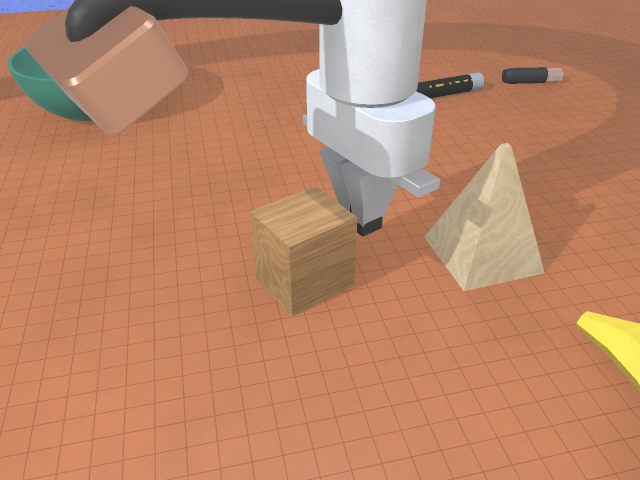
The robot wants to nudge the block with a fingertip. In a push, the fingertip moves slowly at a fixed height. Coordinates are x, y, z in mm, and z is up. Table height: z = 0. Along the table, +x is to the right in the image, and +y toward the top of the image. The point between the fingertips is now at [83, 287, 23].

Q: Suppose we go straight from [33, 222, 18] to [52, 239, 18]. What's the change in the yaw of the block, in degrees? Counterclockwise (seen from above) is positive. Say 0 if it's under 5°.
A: 15
